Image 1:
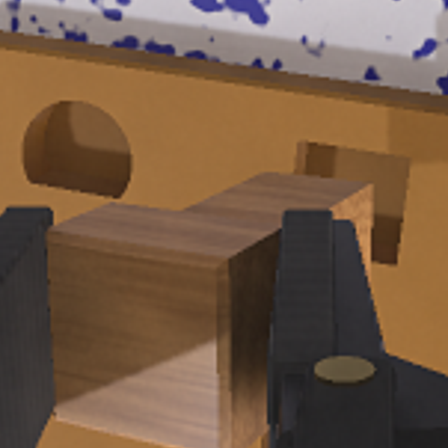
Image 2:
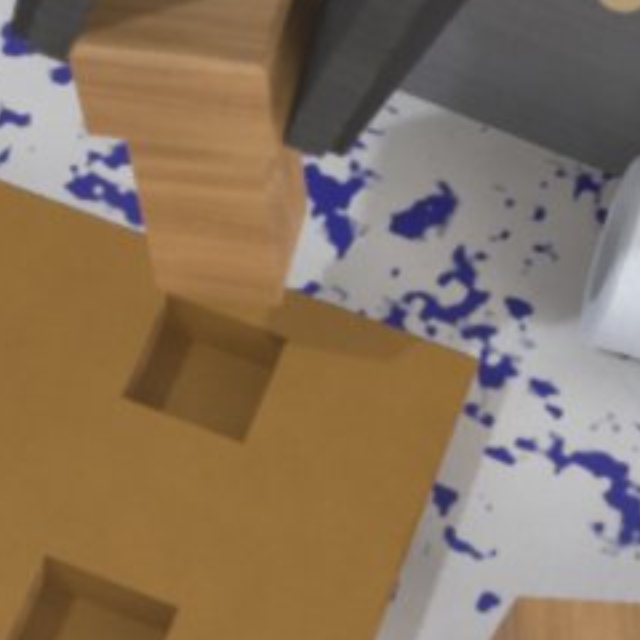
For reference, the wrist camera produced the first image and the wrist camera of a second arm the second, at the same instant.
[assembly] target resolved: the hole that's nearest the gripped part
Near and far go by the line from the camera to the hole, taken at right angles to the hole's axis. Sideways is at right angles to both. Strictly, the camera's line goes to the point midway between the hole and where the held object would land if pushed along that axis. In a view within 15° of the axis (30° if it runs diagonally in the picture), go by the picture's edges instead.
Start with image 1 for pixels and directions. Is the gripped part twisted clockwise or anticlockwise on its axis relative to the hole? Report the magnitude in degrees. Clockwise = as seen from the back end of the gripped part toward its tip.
6.5° anticlockwise
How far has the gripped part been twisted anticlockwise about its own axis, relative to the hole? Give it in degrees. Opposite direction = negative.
6.5
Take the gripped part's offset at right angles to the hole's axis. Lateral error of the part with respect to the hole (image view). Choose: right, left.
Left
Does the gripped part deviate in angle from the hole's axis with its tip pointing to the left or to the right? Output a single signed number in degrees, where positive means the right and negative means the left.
12.4
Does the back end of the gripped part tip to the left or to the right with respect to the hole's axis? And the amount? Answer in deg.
12.4° left
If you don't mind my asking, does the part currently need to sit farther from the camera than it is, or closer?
farther
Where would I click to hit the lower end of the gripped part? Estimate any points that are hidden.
(317, 233)
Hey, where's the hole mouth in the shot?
(347, 203)
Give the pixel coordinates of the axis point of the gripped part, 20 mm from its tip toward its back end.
(254, 272)
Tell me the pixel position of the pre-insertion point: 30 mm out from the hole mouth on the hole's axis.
(314, 262)
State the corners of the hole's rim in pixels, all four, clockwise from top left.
(297, 140), (411, 157), (396, 266), (285, 248)
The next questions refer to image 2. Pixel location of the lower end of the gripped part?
(233, 248)
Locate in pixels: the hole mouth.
(205, 367)
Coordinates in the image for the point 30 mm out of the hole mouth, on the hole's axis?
(230, 257)
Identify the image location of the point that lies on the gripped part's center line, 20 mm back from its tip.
(217, 152)
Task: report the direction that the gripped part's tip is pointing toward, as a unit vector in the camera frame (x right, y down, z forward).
[0.18, 0.48, 0.86]
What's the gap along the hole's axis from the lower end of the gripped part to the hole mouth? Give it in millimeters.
26.8 mm
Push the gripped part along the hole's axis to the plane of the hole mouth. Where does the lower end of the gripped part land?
(210, 347)
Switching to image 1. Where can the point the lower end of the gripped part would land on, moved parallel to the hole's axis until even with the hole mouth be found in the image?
(346, 183)
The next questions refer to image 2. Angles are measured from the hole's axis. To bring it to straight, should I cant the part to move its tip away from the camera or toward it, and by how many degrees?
Tip away from the camera, 2.4°
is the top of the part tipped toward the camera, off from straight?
no
